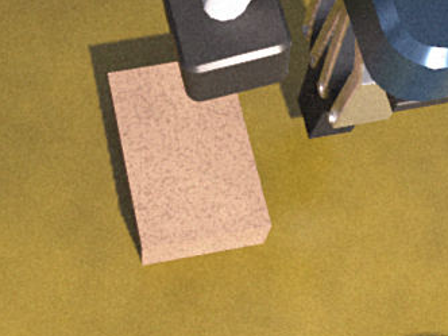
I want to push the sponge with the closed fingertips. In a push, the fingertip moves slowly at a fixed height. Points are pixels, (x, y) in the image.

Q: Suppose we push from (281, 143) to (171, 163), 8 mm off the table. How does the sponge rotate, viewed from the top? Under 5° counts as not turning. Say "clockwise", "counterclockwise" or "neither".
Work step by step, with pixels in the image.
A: In the image, it goes mostly left.
The center of mass is at (185, 157). Projected to the push's height, it's at (184, 161).
The push's line passes through the center of mass.
Pushing left, through the center of mass, slides it with almost no turn.
Answer: neither
